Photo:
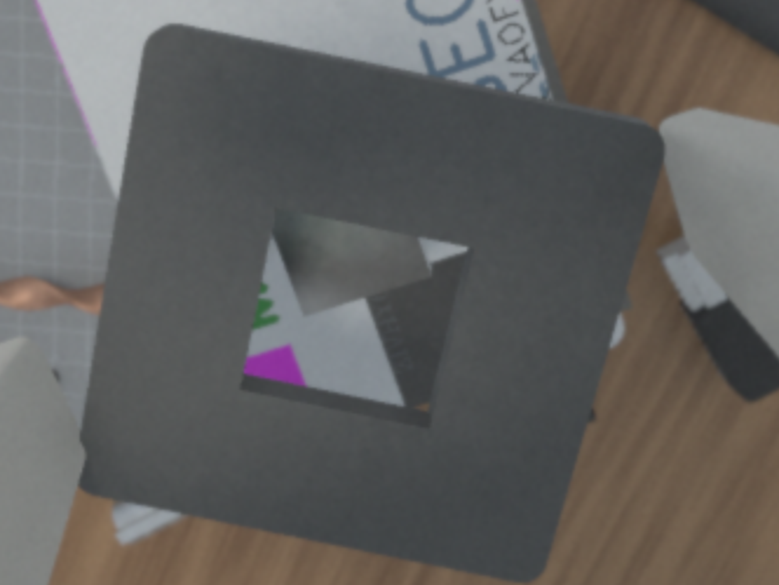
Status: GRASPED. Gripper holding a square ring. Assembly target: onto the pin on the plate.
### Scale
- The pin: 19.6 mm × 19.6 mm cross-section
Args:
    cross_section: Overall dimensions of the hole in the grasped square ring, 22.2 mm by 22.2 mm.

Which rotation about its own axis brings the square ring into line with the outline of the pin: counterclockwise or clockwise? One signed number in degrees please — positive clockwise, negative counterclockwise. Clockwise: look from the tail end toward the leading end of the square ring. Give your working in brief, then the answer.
Across its leading end, its midline runs from (115,257) to (594,355)
Matched to the pin, that would run from (130,377) to (592,230)
So it's rolled about 31° clockwise
So: -31

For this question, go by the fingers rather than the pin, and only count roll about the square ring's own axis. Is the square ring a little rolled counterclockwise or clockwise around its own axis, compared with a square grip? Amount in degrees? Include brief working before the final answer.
Across its leading end, its midline runs from (115,257) to (594,355)
Square in the fingers, that would run from (130,377) to (592,230)
So it's rolled about 31° clockwise
So: Clockwise, 31°

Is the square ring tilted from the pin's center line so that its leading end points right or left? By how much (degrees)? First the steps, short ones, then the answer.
Leading end at (354,306)
10 mm back along its center line: (354,343)
If it were straight, that would be at (353,343)
The difference has a component of 0.7 px right
At about 9.41 px/mm, that's 0.7 / 9.41 = 0.1 mm
Its tail end leans asin(0.1 / 10) = 1° that way, so its leading end points left
So: Left, 1°
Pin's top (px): (344,235)
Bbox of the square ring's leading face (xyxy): [79, 17, 660, 565]
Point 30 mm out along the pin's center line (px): (339,321)
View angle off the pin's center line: 19°
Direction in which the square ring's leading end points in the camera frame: [0.04, -0.22, 0.98]
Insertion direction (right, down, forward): [0.05, -0.21, 0.98]
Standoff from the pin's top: 26.9 mm
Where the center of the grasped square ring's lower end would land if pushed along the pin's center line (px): (356,231)
